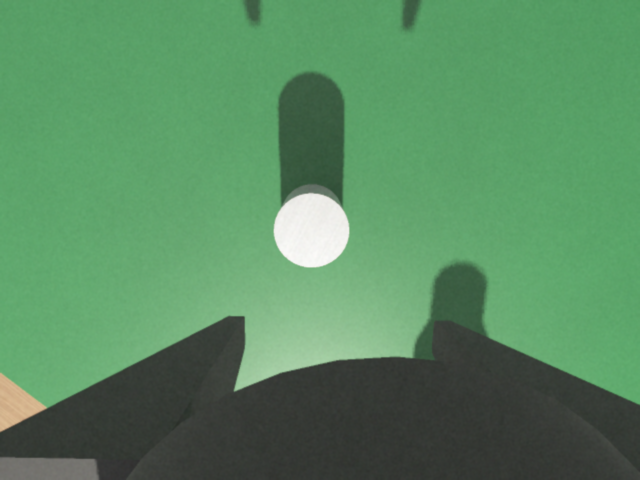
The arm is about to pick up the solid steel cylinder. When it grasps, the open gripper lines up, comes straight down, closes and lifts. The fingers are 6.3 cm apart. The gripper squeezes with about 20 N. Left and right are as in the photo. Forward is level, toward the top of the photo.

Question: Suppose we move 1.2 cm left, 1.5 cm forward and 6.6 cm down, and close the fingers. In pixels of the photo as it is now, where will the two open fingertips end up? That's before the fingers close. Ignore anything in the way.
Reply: (239, 243) and (372, 246)

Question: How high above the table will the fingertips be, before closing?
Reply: 2.8 cm

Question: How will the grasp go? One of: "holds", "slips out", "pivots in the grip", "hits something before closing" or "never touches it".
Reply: holds

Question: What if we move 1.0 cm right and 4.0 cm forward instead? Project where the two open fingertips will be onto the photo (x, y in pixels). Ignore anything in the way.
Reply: (273, 212) and (471, 218)

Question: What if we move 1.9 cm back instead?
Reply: (247, 381) and (429, 385)

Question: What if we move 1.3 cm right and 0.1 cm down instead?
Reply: (285, 329) and (470, 333)

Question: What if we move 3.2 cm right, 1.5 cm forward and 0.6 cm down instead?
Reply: (339, 281) and (522, 286)

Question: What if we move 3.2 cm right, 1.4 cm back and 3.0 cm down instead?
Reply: (335, 331) and (488, 335)

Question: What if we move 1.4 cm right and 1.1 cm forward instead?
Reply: (288, 298) and (478, 303)

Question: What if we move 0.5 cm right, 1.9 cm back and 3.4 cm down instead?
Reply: (271, 338) and (421, 342)
